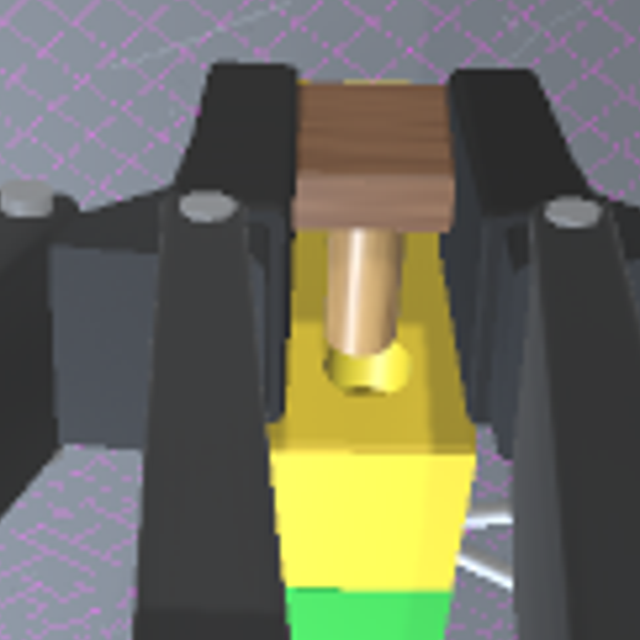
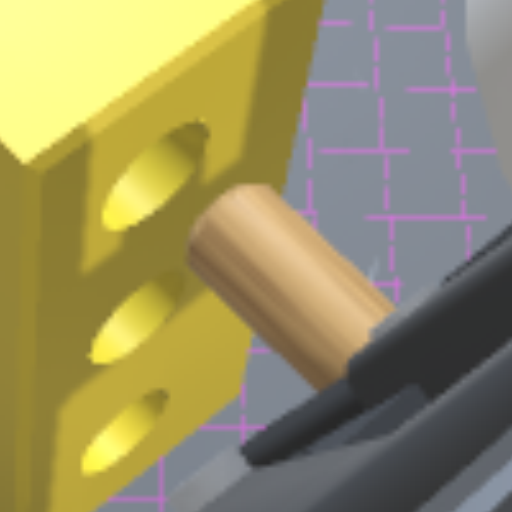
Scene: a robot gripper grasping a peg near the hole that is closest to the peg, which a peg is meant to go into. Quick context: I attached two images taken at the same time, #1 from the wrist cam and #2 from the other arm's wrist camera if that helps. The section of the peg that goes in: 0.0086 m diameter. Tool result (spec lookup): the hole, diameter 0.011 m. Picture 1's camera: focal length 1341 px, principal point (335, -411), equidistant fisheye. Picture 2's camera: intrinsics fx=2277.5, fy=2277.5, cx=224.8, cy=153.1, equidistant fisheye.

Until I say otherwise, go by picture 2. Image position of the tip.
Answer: (218, 216)
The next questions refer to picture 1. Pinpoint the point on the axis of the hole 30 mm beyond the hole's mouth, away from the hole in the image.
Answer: (380, 197)
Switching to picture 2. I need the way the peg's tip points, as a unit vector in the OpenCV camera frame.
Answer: [-0.68, -0.65, 0.34]
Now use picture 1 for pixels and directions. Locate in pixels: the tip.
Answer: (360, 336)
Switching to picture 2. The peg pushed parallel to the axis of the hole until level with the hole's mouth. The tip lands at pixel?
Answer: (167, 167)
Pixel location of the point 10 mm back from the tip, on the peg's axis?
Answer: (310, 305)
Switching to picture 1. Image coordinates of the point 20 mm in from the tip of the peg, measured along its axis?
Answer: (368, 224)
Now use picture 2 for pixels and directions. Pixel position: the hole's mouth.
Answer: (156, 176)
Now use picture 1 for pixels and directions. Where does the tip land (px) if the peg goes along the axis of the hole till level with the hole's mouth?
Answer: (358, 365)
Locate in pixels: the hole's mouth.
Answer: (367, 365)
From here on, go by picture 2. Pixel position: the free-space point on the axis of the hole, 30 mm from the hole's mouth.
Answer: (435, 446)
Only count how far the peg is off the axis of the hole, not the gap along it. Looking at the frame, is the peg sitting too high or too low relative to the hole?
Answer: Too high
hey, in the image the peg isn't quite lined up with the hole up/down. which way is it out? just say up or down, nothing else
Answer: up
